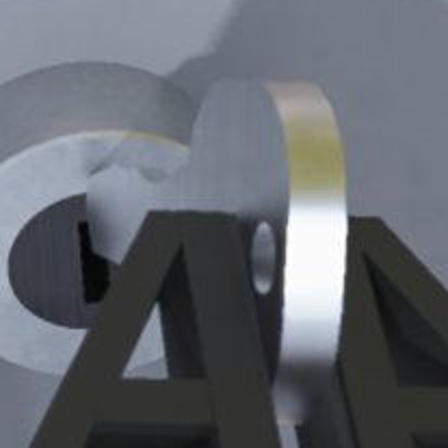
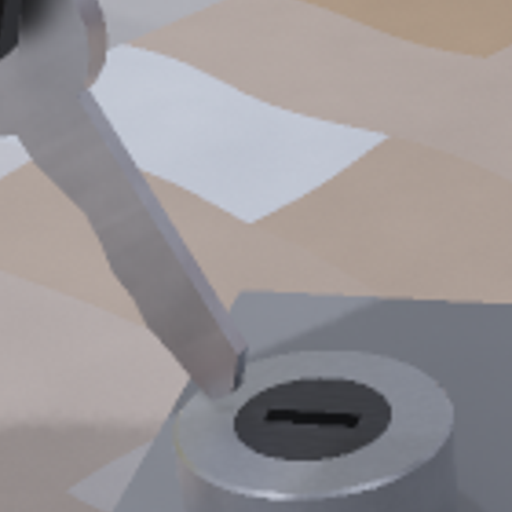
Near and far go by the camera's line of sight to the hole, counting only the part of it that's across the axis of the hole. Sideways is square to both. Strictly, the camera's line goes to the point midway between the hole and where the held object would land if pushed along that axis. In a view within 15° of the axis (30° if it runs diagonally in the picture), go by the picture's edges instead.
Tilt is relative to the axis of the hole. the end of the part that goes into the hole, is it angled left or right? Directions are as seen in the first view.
left

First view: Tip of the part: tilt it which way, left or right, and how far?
11° to the right

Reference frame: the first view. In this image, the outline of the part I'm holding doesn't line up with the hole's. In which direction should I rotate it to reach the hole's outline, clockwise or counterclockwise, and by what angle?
Counterclockwise, 12°.

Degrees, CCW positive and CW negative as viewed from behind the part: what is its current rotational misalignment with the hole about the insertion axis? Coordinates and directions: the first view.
-12°

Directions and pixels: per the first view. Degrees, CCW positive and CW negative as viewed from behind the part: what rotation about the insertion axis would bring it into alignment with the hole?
12°

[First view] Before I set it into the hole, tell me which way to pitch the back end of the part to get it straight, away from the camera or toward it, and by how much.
Away from the camera by 29°

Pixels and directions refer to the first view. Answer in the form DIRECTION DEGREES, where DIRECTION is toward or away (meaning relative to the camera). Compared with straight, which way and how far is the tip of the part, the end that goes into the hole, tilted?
away 29

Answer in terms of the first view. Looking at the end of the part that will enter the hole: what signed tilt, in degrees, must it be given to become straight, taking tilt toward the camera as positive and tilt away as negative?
29°

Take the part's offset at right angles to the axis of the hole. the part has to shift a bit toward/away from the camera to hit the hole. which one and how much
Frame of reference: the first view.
away, 7.9 mm

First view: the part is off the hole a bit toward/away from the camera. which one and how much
toward, 7.9 mm

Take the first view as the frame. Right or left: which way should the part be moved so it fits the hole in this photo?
left
